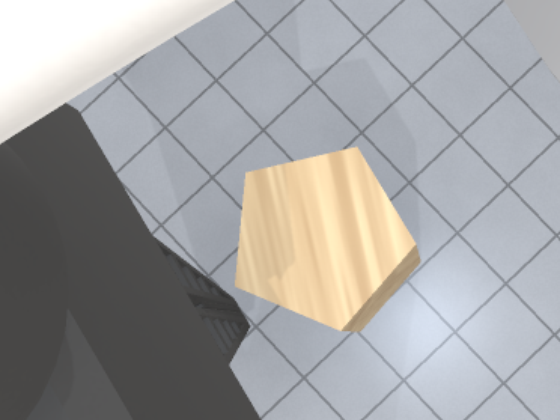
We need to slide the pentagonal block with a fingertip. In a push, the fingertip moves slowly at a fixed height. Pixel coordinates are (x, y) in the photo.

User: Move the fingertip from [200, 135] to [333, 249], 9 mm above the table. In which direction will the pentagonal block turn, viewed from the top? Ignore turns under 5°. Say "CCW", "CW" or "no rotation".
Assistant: no rotation
